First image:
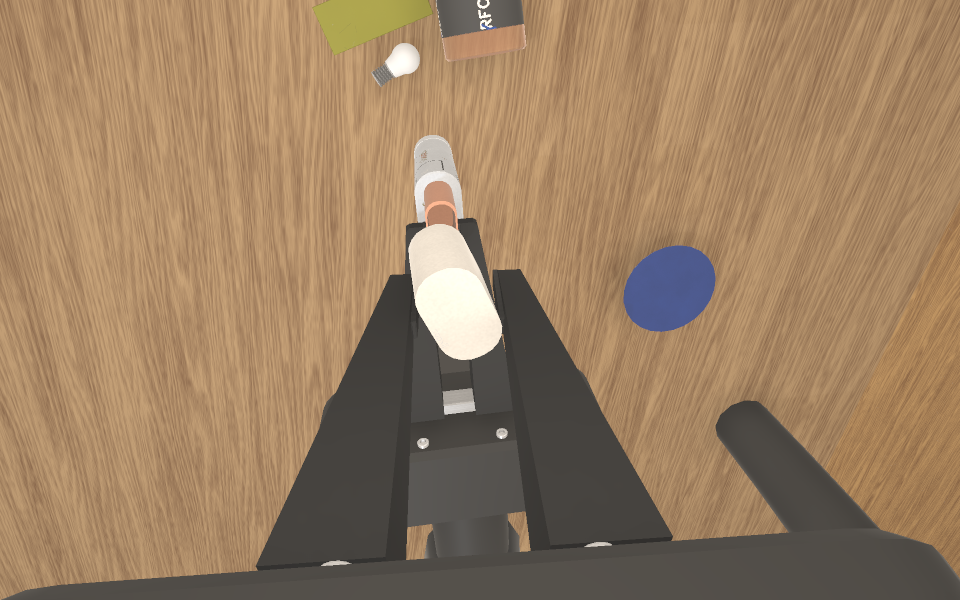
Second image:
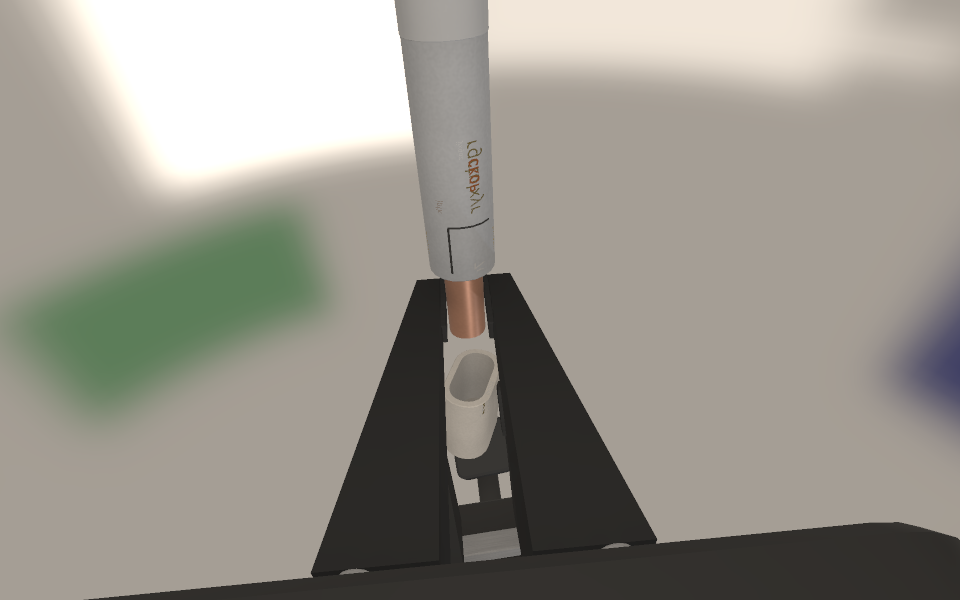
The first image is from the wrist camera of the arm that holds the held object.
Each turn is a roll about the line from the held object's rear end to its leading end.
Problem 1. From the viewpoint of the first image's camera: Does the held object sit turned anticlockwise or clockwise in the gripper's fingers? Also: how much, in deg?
Anticlockwise, 23°

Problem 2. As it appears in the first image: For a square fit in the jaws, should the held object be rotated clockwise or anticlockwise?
Clockwise

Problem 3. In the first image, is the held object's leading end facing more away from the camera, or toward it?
Away

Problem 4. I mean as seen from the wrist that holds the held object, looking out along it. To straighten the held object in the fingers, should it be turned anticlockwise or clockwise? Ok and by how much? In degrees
Clockwise, 23°

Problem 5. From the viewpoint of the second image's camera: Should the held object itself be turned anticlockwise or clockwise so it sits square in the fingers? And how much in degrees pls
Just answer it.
Anticlockwise, 23°
